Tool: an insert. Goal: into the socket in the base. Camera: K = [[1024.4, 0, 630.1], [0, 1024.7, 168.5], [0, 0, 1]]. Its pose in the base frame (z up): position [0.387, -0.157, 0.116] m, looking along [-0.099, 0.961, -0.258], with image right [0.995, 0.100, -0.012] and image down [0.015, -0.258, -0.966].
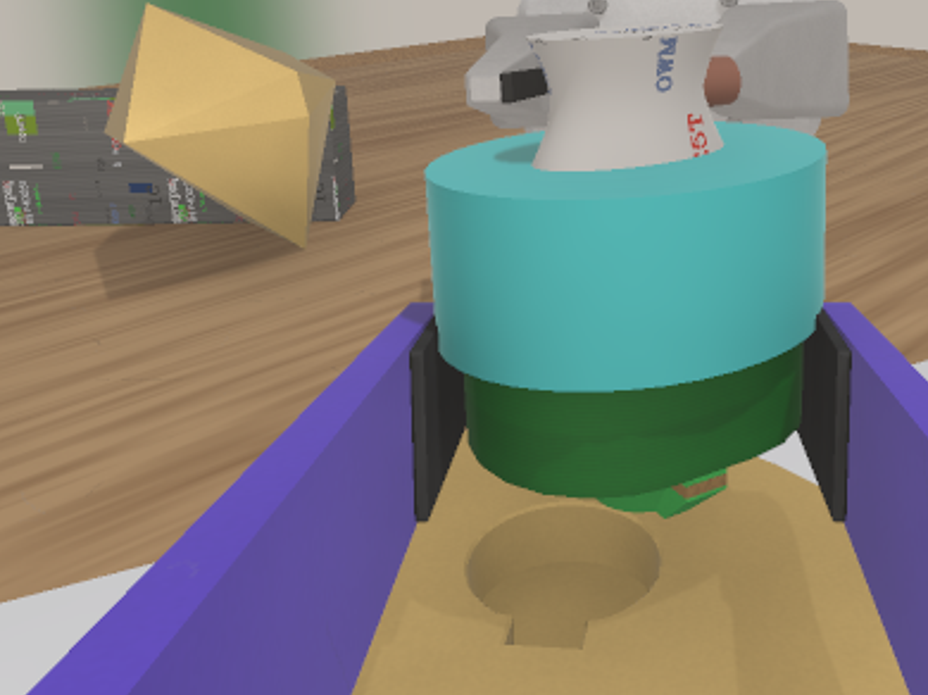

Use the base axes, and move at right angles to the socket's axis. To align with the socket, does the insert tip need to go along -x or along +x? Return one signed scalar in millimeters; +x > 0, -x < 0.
-10.4
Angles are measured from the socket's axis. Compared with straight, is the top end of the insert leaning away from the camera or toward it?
Away
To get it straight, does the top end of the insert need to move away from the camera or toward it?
Toward
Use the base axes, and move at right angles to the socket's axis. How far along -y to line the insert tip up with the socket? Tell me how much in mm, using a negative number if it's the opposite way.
-0.2
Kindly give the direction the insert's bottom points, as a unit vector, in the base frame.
[0.02, -0.04, -1.00]
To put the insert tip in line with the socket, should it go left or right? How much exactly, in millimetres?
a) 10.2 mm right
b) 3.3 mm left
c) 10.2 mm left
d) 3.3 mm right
c
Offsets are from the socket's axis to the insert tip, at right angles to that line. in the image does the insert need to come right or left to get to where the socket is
left
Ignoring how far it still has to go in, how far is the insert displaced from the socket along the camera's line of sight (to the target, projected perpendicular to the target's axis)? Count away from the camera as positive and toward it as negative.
-1.6 mm
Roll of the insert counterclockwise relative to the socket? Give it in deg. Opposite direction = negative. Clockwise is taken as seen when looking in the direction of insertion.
+37.5
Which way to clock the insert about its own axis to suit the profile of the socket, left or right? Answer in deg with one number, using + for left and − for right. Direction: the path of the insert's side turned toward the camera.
+37.5
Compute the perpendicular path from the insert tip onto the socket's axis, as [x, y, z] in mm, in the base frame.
[-10.4, 0.2, 0.0]
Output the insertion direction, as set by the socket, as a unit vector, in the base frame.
[0.00, 0.00, -1.00]
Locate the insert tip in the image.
(639, 486)
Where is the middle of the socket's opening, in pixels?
(564, 557)
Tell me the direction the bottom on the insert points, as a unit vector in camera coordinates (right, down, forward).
[0.02, 0.98, 0.22]
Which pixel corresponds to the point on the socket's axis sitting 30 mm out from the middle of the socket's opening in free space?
(557, 352)
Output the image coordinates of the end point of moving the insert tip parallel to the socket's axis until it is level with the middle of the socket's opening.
(640, 562)
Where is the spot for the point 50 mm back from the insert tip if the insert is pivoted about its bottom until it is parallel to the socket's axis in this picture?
(636, 110)
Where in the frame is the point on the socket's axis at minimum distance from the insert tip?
(561, 481)
